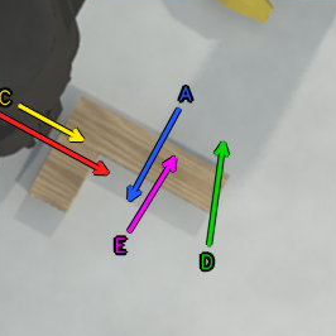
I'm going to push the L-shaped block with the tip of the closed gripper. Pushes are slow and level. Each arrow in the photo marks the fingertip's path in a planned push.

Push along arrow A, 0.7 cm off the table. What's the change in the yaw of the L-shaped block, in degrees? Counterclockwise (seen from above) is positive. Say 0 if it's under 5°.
-30
